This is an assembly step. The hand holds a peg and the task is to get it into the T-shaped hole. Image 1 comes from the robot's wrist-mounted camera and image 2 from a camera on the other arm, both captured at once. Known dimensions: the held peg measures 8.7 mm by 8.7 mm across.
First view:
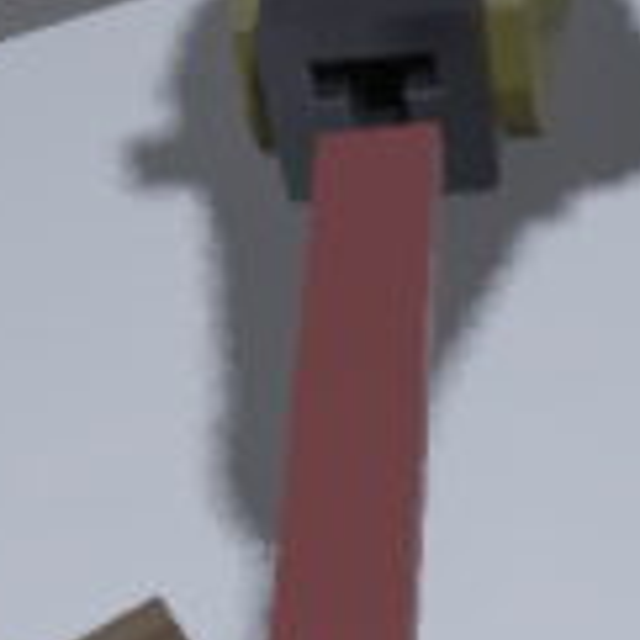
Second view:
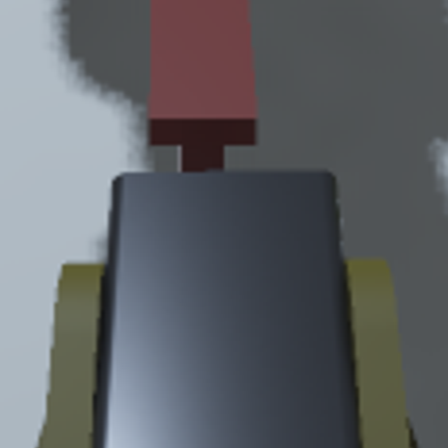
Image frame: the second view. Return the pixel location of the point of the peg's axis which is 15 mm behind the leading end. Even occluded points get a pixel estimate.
(199, 64)
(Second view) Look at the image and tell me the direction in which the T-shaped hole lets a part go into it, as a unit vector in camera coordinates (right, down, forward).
[0.03, 0.57, -0.82]
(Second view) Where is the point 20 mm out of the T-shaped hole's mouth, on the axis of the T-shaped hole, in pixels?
(223, 104)
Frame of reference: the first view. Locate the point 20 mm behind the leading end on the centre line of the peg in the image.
(374, 370)
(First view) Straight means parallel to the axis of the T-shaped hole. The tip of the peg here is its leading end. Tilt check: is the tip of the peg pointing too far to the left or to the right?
left
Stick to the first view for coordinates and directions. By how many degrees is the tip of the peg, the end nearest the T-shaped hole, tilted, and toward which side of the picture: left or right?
1.9° to the left
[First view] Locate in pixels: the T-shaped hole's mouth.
(378, 111)
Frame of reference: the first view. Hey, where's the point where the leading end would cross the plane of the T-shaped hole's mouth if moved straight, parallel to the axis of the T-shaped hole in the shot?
(397, 92)
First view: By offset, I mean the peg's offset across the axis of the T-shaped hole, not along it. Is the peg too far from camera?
No
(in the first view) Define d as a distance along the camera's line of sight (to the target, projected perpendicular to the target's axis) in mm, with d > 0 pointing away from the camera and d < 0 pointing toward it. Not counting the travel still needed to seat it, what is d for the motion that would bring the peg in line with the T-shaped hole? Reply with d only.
2.0
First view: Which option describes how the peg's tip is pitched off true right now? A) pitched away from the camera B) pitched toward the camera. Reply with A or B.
B
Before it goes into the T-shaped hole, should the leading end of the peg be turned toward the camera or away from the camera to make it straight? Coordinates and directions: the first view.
away
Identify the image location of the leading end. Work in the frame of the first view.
(387, 174)
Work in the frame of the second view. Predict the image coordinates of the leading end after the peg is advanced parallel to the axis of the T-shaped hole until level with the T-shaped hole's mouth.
(202, 240)
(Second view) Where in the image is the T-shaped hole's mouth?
(224, 256)
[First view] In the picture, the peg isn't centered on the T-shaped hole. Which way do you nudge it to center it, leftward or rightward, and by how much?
Leftward, 1.3 mm
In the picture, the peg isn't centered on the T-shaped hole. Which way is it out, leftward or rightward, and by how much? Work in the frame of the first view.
Rightward, 1.3 mm
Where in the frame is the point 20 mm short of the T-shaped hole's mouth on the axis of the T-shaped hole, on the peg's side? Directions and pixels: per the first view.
(356, 286)
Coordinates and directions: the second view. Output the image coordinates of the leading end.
(202, 162)
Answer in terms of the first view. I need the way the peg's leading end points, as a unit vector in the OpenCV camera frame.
[0.06, -0.78, 0.62]
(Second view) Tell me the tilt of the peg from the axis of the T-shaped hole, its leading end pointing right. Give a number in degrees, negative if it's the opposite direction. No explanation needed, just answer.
1.3
